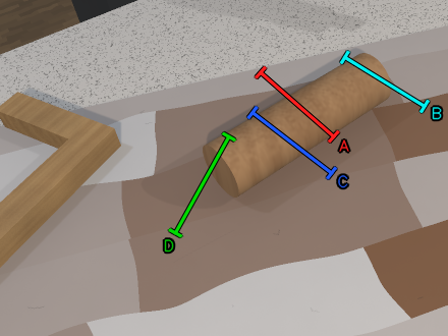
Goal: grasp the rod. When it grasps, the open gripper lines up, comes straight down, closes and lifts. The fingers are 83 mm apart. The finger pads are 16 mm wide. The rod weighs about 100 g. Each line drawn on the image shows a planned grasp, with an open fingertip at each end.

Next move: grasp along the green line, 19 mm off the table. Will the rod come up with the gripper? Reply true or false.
false
